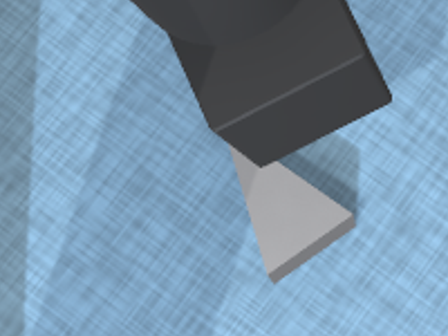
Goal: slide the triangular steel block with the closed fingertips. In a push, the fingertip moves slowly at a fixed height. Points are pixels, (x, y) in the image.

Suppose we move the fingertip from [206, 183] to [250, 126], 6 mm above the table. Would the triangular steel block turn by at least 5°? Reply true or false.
true
